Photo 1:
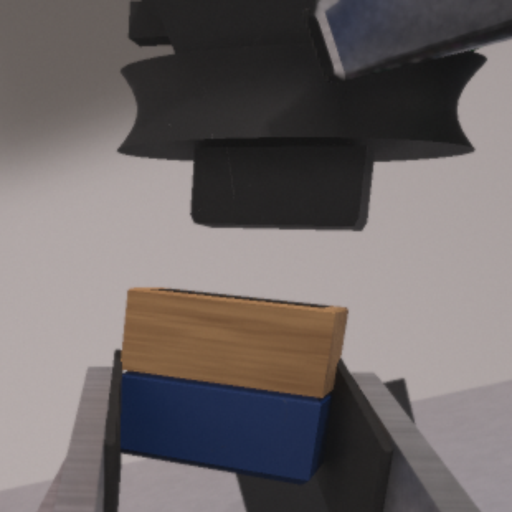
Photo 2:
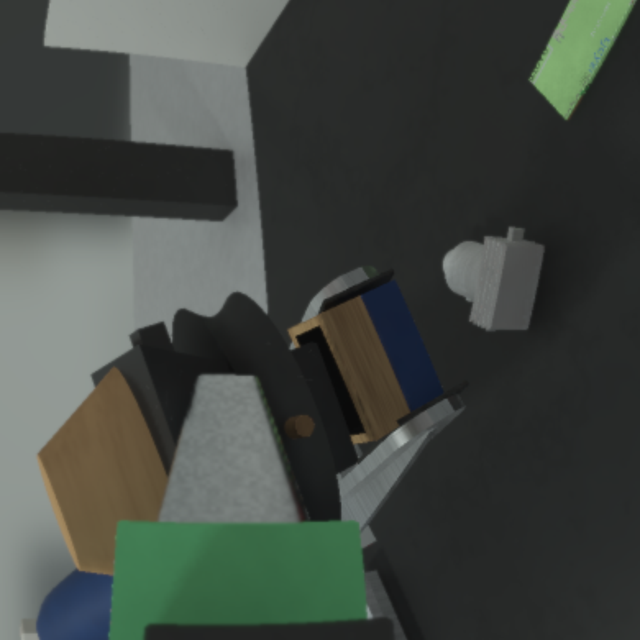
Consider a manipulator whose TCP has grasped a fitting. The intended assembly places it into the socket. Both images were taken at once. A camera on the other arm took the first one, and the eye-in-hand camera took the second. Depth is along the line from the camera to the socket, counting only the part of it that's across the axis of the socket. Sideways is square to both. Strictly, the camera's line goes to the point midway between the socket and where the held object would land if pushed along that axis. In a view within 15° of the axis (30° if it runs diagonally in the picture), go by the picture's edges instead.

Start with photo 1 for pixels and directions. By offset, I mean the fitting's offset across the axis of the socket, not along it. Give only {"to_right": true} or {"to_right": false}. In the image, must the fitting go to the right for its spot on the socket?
{"to_right": false}

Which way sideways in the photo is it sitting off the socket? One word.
right

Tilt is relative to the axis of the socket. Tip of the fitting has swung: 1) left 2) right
2

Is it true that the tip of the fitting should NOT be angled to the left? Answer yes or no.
no

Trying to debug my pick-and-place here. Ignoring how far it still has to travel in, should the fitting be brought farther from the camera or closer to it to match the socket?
Closer

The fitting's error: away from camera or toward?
Away from the camera.
